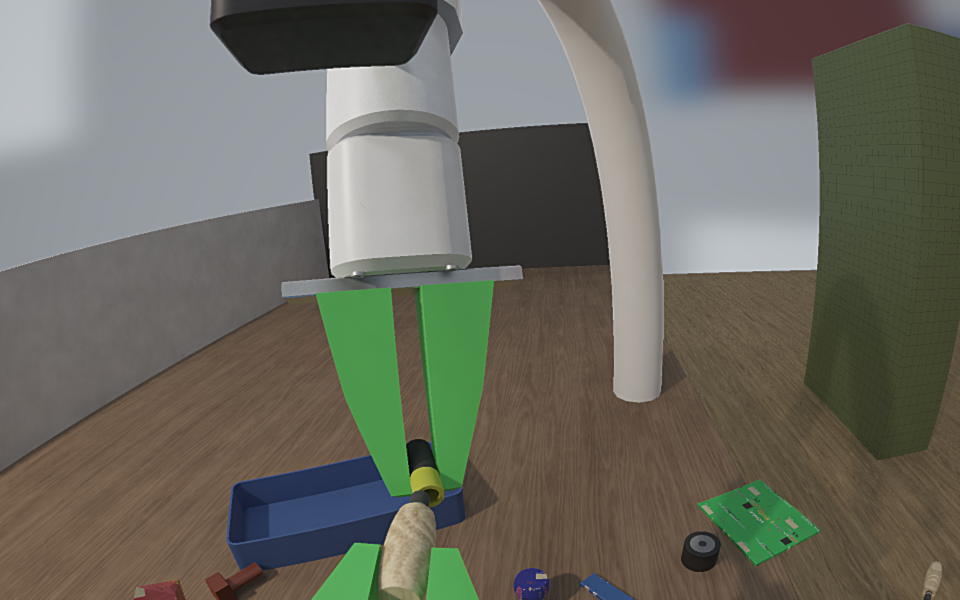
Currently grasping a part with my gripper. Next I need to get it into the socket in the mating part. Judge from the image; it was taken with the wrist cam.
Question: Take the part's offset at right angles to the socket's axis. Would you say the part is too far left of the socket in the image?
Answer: Yes
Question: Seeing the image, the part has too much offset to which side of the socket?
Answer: The left
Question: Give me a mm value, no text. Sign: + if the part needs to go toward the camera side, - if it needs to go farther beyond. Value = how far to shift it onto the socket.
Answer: -1.9
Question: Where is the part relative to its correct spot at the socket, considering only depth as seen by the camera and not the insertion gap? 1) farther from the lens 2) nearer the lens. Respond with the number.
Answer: 2
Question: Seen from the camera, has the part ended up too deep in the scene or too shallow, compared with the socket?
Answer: Too shallow
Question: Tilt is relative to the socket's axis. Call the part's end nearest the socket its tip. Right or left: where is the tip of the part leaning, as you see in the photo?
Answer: right
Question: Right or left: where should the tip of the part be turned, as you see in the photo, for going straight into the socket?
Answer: left
